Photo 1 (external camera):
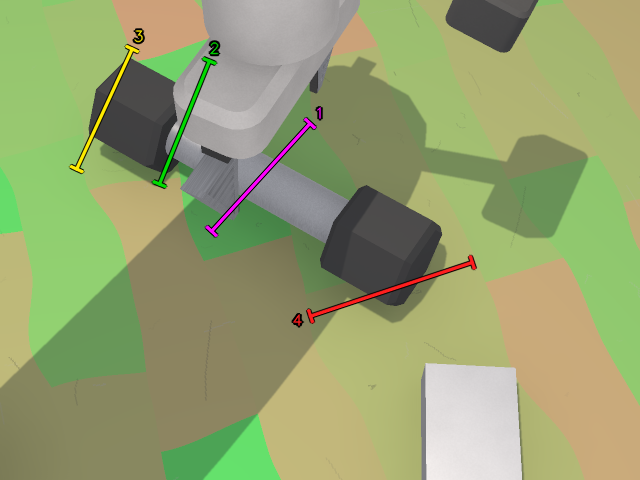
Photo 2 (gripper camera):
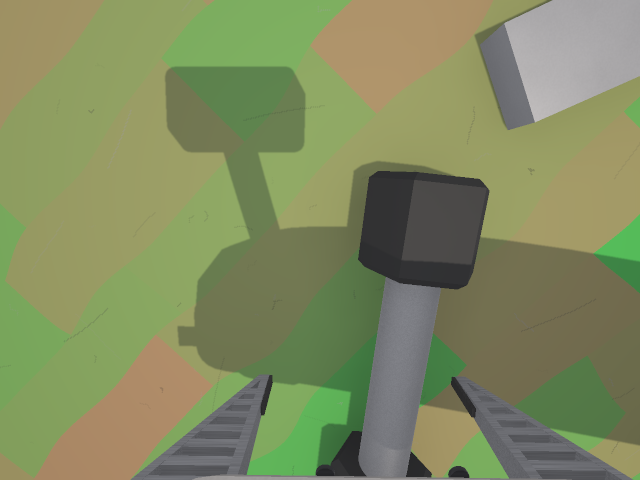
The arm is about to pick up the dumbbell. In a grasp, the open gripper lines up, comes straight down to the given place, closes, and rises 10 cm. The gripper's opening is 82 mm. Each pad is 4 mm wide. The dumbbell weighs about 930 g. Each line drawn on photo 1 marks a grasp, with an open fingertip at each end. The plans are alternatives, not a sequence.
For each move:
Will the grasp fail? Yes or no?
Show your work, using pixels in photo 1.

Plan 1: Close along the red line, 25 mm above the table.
Open fingertips: [310, 316] and [472, 262]
Way in: clear.
The fingers overlap it by 19 mm from their tips.
They meet a corner or a slope.
That's too steep for friction to hold.
Answer: Yes

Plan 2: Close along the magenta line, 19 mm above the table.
Open fingertips: [211, 231] and [310, 123]
Way in: clear.
The fingers overlap it by 15 mm from their tips.
Width at the pads: 23 mm
Once gripped, the pads press on it head-on.
Weight: about 930 g
Center of mass: [260, 179], 4 mm horizontally from the middle of where it's gripped
The pads can hold that.
Answer: No
